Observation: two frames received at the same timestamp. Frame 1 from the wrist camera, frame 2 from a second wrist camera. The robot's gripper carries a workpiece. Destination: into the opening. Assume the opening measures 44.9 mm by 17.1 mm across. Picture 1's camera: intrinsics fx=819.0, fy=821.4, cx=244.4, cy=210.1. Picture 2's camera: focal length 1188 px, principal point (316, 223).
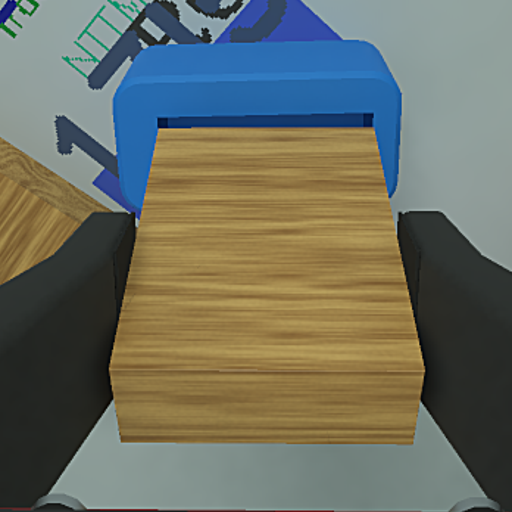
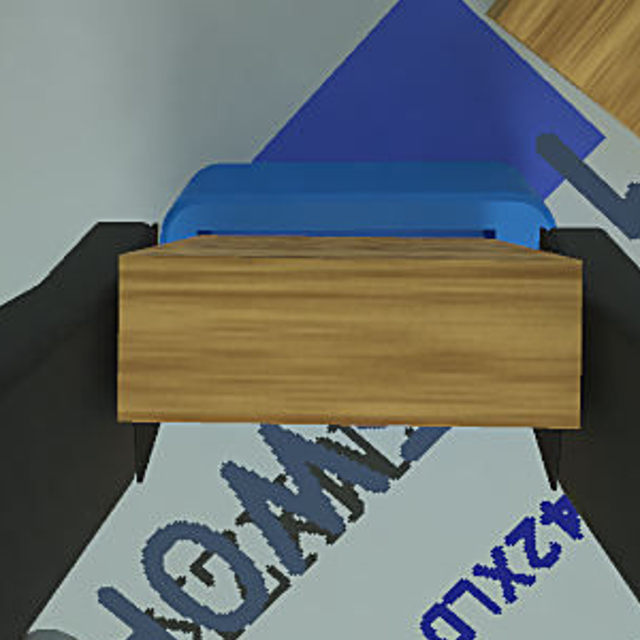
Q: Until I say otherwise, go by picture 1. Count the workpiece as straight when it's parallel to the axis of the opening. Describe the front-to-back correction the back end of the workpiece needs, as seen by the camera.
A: Leaning toward the camera
